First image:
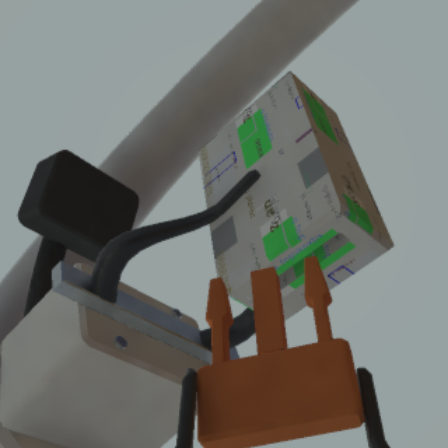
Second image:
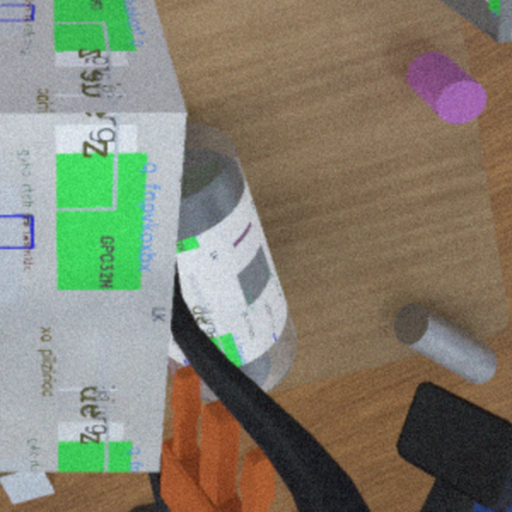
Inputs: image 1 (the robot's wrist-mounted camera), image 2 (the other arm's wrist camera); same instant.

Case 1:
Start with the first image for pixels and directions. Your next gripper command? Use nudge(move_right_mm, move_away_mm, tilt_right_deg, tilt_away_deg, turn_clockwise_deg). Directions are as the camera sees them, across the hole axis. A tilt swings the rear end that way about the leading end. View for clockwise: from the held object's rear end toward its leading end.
nudge(11.7, 27.4, 5, -2, -27)
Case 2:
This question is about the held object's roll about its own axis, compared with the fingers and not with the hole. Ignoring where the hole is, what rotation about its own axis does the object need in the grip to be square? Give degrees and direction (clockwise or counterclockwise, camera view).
13.9° clockwise
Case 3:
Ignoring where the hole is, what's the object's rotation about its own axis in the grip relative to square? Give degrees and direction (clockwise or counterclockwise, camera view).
13.9° counterclockwise
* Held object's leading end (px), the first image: [264, 274]
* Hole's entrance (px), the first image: [306, 264]
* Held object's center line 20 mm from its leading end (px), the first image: [272, 342]
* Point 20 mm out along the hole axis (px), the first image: [321, 316]
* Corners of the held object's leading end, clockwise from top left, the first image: [209, 279], [316, 255], [320, 268], [215, 291]
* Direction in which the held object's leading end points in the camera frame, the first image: [-0.07, -0.70, 0.71]
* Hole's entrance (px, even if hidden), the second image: [88, 350]
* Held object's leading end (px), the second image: [221, 410]
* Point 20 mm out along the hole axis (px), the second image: [87, 418]
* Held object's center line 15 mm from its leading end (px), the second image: [218, 461]
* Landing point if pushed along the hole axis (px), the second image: [230, 334]
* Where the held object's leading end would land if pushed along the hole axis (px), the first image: [251, 212]
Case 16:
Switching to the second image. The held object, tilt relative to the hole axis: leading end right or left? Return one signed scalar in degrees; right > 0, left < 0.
-2.2
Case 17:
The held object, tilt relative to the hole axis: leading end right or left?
Left
